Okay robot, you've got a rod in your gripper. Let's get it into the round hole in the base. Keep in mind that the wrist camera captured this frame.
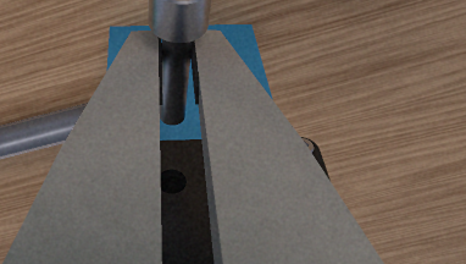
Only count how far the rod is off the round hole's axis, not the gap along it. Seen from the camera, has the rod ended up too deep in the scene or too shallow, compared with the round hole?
Too deep

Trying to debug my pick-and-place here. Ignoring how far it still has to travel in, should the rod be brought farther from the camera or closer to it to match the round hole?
Closer

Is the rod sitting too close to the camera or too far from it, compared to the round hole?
Too far

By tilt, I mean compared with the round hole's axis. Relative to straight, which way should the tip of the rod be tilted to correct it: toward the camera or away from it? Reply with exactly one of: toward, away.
toward

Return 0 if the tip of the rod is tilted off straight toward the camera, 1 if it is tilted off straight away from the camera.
1
